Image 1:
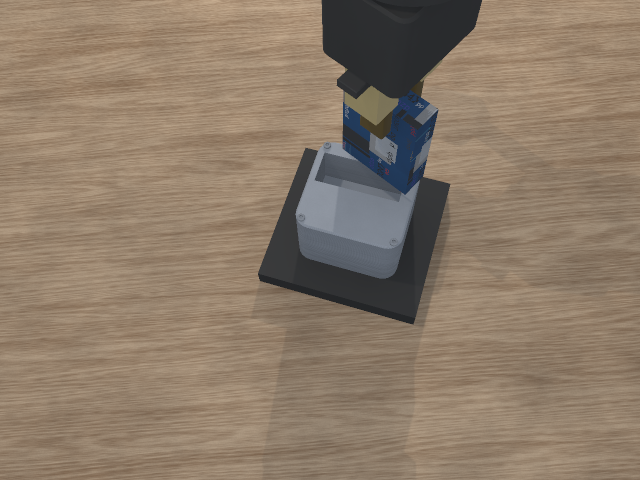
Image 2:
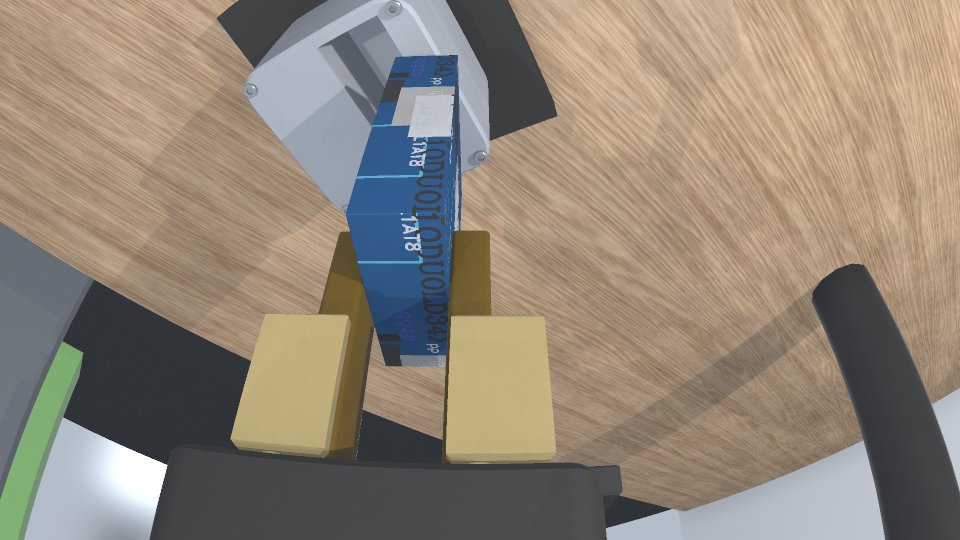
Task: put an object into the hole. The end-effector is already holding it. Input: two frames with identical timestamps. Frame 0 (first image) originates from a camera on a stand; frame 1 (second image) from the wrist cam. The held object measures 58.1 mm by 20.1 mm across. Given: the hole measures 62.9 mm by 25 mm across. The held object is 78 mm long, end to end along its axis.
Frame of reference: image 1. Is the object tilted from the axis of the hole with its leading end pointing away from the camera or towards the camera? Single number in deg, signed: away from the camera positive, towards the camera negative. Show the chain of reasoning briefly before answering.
If it were straight, the object would be seen about 33° from end-on
It's seen about 33° from end-on
Its rear end leans 33 - 33 = 0°
=> 0

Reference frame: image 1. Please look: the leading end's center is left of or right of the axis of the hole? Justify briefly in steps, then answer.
Leading end at (382,162), hole at (360,176)
Gap along the axis ≈ 9.2 mm
Pushed straight in, it lands at (381,169)
Its miss has a component of 19.7 px right
Scale that way ≈ 1.38 px/mm
Offset = 19.7 / 1.38 = 14.3 mm
=> Right

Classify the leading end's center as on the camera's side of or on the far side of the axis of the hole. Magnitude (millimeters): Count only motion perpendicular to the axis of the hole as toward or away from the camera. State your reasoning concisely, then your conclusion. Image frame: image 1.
Image 1: leading end at (382,162), hole at (360,176)
Image 2: leading end at (431,130), hole at (392,101)
Let g be the gap along the axis, d the offset away from image 1's camera, and s the offset to the right in image 1
s ≈ 14.3 mm
In image 1 it looks 11.0 mm out along the axis: 0.52 g + 0.85 d - 0.02 s = 11.0
In image 2 it looks 6.1 mm out along the axis: 0.5 g - 0.71 d + 0.49 s = 6.1
Solving: g = 9.1 mm, d = 7.7 mm
=> Far side, 7.7 mm

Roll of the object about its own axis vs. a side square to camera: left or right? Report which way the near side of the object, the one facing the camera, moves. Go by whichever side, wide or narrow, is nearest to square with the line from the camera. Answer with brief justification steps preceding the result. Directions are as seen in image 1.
Across its leading end, its midline runs from (351,140) to (414,185)
Square to the camera, that would run from (341,158) to (423,166)
So it's rolled about 34° left
=> Left

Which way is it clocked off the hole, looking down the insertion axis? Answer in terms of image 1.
Clockwise

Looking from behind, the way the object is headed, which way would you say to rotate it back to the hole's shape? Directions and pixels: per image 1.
Counterclockwise.
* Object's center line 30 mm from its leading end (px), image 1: (385,138)
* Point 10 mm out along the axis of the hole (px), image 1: (361,169)
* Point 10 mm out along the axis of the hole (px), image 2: (388,115)
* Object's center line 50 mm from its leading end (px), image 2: (418,226)
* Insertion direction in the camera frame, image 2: [0.00, -0.74, 0.67]
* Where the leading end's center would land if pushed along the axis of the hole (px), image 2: (433,117)
